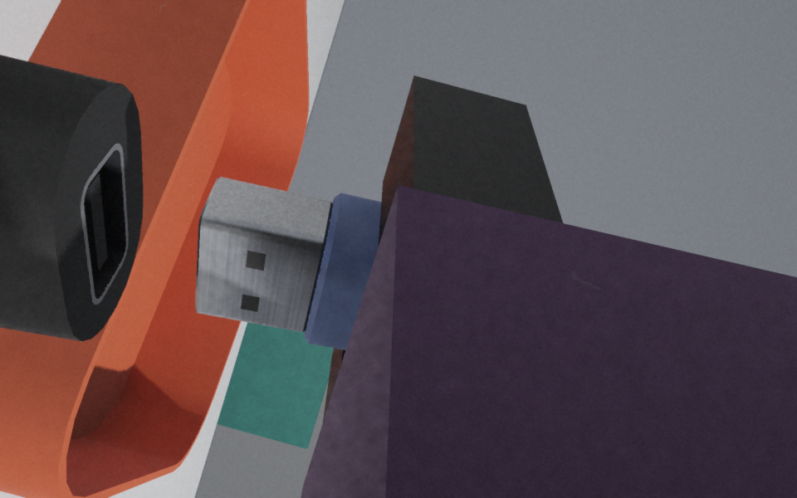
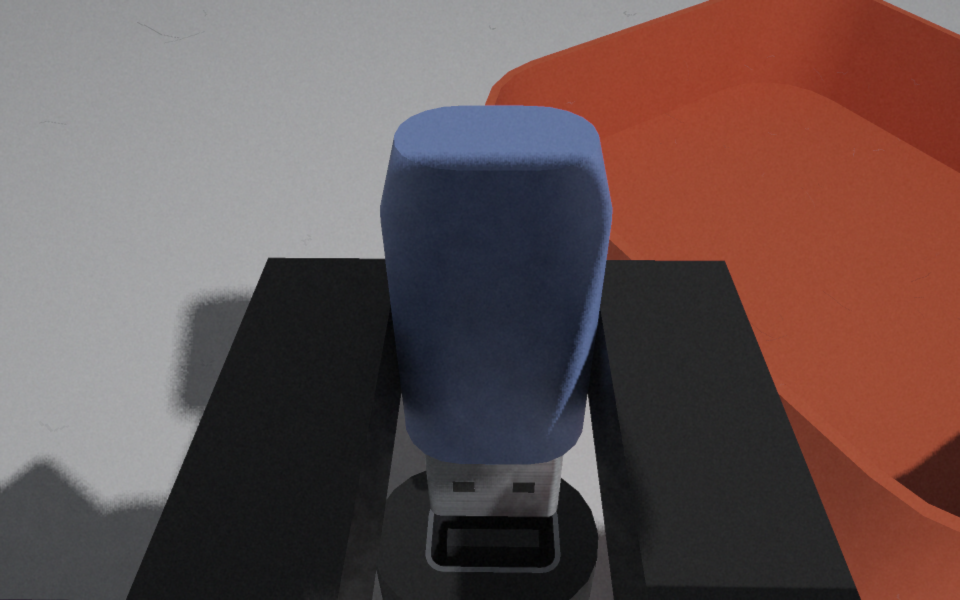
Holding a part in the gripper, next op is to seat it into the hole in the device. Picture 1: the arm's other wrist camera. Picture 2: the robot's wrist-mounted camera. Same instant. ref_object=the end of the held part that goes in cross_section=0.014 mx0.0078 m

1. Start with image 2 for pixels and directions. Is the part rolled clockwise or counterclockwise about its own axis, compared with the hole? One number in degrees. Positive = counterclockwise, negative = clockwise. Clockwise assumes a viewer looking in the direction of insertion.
0
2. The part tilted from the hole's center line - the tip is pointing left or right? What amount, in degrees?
0°
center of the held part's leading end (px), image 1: [206, 246]
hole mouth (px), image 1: [107, 226]
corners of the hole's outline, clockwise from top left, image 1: [119, 142], [126, 251], [95, 305], [81, 192]
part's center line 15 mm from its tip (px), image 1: [347, 274]
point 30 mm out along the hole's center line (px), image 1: [393, 284]
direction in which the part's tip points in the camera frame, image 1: [-0.97, -0.20, -0.16]
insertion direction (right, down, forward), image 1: [-0.97, -0.20, -0.16]
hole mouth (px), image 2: [493, 534]
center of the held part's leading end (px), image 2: [493, 486]
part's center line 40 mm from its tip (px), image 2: [496, 176]
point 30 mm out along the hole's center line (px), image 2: [494, 362]
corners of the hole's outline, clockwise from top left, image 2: [434, 503], [551, 504], [555, 568], [429, 566]
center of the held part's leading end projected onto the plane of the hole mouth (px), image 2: [493, 533]
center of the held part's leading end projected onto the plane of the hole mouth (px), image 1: [107, 226]
